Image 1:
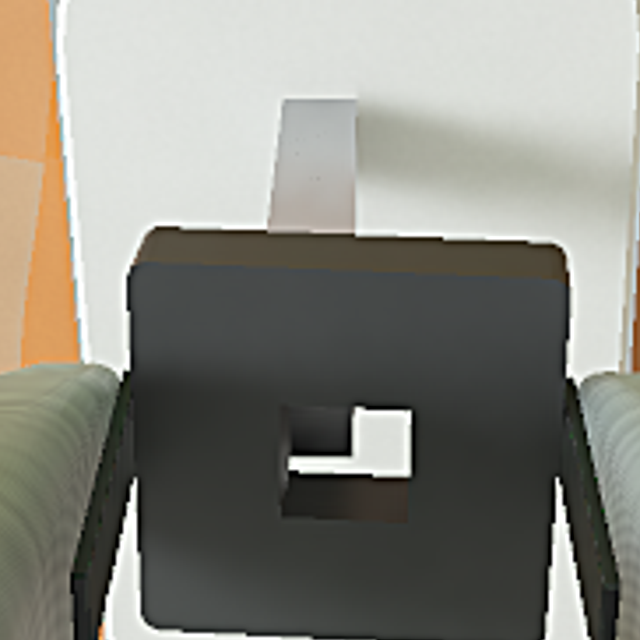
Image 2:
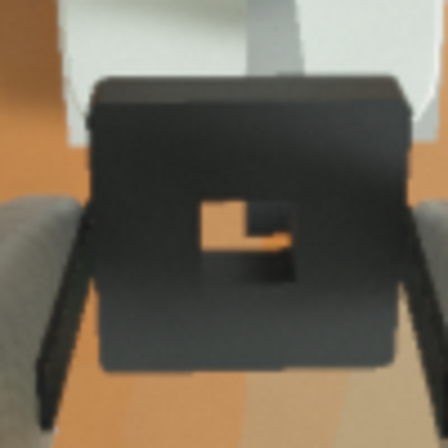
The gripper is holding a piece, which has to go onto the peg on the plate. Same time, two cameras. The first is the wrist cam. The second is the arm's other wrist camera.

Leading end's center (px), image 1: (350, 420)
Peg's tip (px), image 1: (302, 413)
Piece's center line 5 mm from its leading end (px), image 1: (344, 464)
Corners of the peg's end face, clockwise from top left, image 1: (249, 367), (352, 367), (353, 457), (252, 457)
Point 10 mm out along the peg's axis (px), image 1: (296, 504)
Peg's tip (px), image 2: (280, 204)
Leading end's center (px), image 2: (245, 209)
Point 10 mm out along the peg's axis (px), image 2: (284, 273)
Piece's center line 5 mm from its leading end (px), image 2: (249, 242)
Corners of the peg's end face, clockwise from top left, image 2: (243, 171), (318, 170), (317, 235), (244, 236)
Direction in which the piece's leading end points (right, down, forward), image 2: [-0.04, -0.36, 0.93]
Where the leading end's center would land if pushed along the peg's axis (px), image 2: (245, 204)
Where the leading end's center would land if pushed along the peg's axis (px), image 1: (350, 413)
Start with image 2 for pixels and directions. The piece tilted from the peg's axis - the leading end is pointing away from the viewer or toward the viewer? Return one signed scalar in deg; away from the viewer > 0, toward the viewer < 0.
0
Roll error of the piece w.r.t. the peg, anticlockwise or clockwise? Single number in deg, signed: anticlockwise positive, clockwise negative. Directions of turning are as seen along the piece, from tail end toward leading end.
-2
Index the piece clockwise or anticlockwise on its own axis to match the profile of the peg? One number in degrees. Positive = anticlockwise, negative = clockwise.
2
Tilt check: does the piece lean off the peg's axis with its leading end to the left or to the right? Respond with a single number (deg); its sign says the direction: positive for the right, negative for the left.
-3
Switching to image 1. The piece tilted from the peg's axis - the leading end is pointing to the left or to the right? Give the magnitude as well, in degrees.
Right, 3 deg
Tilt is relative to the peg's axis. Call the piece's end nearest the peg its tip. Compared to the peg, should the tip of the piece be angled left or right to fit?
Left.
